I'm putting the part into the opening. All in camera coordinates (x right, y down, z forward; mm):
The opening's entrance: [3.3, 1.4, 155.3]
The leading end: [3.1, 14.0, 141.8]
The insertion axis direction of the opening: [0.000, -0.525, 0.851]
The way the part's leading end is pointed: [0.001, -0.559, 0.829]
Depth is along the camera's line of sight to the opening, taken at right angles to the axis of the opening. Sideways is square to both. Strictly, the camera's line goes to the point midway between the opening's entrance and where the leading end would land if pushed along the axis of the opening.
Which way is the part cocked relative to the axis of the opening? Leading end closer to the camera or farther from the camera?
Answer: closer
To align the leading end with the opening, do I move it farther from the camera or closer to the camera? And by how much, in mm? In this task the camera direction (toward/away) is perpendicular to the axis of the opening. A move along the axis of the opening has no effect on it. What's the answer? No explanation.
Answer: closer, 3.6 mm
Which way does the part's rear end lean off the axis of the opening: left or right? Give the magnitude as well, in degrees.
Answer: 0°
